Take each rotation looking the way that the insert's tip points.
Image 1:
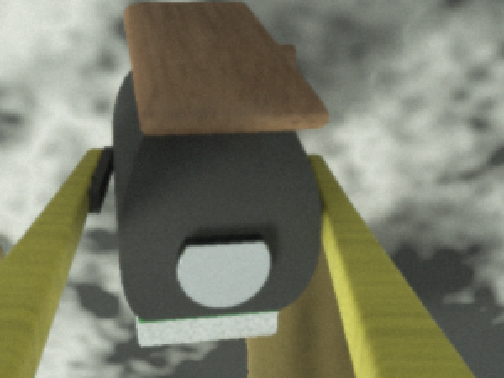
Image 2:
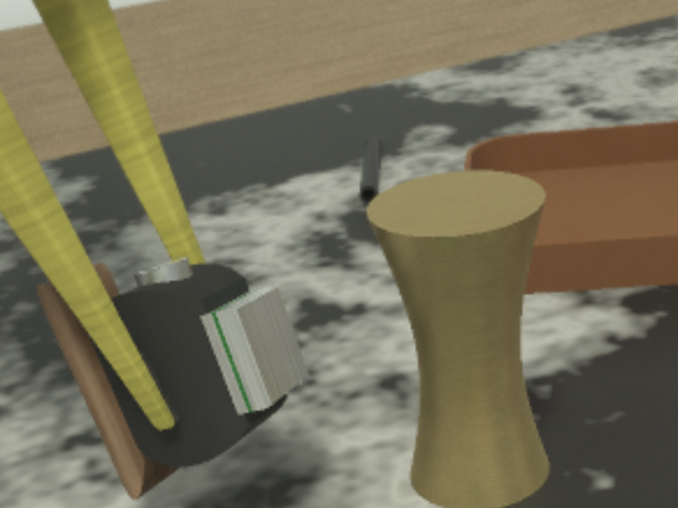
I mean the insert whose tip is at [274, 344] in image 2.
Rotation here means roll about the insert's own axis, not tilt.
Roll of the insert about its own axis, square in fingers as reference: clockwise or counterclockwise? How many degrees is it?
counterclockwise, 9°
